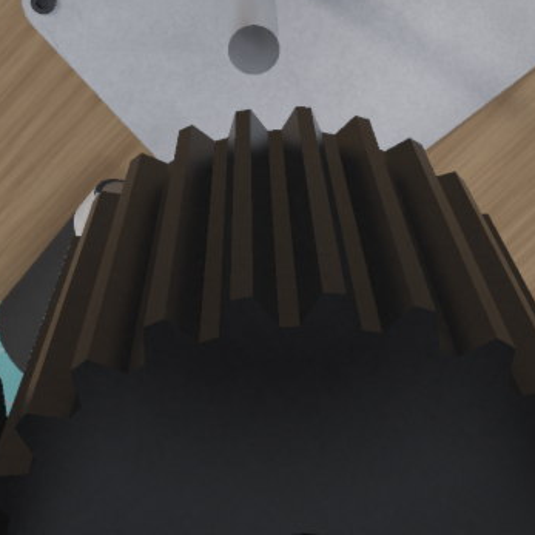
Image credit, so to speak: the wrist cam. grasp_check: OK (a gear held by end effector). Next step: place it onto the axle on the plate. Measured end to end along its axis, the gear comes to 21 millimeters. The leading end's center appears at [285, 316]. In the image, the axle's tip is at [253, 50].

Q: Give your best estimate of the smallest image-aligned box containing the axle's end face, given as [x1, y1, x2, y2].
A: [227, 24, 279, 74]
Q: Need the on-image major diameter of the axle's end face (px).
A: 52
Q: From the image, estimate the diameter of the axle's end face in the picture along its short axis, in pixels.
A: 50
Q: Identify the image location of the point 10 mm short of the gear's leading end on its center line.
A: [292, 422]
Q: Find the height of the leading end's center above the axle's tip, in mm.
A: 43.0
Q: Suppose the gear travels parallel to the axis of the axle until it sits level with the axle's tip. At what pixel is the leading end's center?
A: [274, 102]
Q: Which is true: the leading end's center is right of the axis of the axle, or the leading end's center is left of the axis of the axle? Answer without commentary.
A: right
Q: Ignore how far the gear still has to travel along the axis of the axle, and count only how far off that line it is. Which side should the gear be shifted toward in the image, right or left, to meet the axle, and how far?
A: Left, 2.3 mm
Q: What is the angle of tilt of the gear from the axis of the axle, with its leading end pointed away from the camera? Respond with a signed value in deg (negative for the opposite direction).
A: -2
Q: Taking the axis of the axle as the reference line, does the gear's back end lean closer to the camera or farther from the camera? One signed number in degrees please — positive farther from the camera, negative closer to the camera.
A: 2
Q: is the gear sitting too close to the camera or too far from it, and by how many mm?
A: too far from the camera, 6.6 mm
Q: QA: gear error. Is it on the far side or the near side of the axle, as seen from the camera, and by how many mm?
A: Far side, 6.6 mm
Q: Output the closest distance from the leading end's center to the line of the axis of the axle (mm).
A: 6.9
